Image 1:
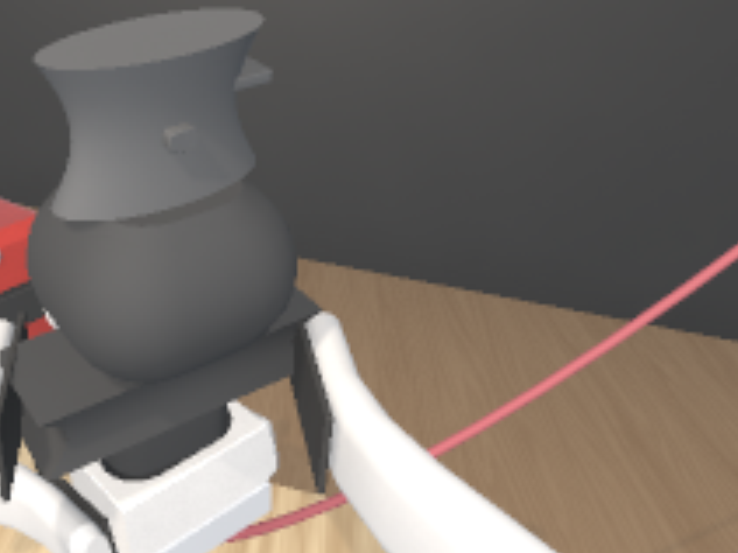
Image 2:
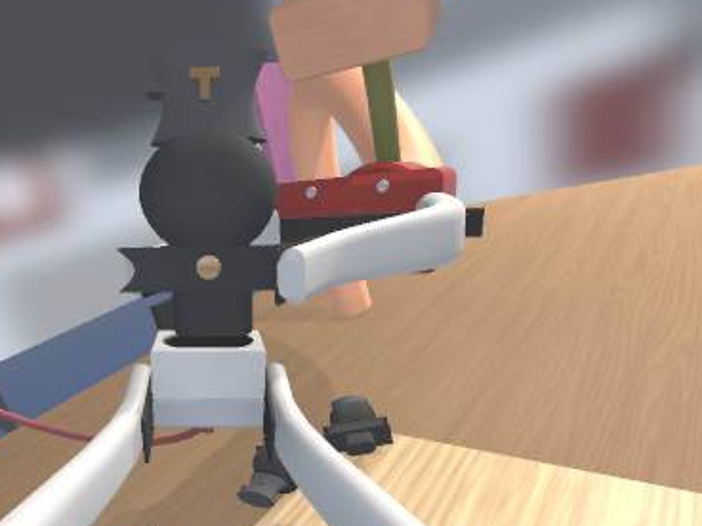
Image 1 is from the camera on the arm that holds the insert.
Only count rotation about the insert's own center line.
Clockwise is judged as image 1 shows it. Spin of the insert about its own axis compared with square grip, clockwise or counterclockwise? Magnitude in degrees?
29.0° counterclockwise
